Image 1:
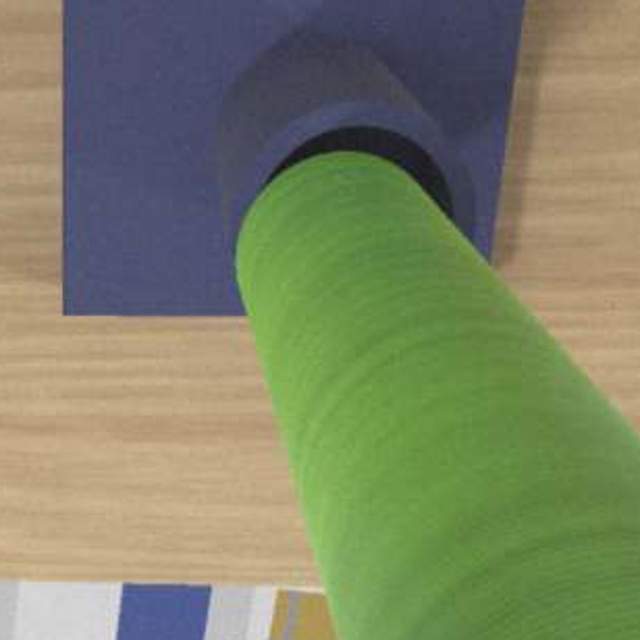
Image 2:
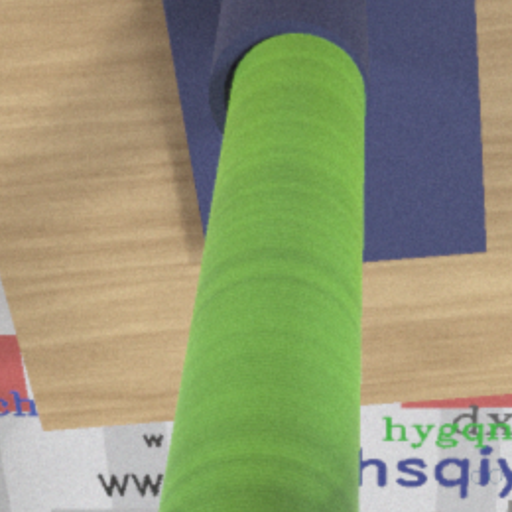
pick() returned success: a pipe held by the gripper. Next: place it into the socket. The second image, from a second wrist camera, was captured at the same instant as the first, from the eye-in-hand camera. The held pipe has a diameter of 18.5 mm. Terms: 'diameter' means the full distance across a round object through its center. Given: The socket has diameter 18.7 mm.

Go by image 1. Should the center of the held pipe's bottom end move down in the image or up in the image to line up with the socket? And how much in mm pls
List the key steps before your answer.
Tip at (336,255), socket at (351,230)
Gap along the axis ≈ 3.2 mm
Pushed straight in, it lands at (333,247)
Its miss has a component of 17.8 px down in the image
Scale that way ≈ 10.84 px/mm
Offset = 17.8 / 10.84 = 1.6 mm
Answer: 1.6 mm up

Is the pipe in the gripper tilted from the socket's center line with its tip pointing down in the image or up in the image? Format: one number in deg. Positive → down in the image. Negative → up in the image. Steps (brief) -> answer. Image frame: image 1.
Tip at (336,255)
50 mm back along its center line: (432,434)
If it were straight, that would be at (410,446)
The difference has a component of 12.7 px up in the image
At about 14.81 px/mm, that's 12.7 / 14.81 = 0.9 mm
Its back end leans asin(0.9 / 50) = 1° that way, so its tip points down in the image
Answer: 1

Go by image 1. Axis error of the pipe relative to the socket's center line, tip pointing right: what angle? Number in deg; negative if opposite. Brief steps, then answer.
Tip at (336,255)
50 mm back along its center line: (432,434)
If it were straight, that would be at (410,446)
The difference has a component of 19.7 px right
At about 15.72 px/mm, that's 19.7 / 15.72 = 1.3 mm
Its back end leans asin(1.3 / 50) = 1° that way, so its tip points left
Answer: -1

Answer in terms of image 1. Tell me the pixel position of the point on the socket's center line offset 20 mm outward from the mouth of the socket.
(376,286)

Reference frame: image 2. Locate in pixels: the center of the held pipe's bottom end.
(298,95)

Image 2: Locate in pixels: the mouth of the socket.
(289,97)

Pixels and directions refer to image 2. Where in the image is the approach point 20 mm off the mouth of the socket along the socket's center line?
(285,164)

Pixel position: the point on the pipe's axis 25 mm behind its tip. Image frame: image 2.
(290,186)

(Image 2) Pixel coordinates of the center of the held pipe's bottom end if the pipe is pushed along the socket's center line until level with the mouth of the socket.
(299,85)

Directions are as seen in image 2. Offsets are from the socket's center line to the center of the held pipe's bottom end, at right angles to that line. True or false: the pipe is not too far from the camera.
True
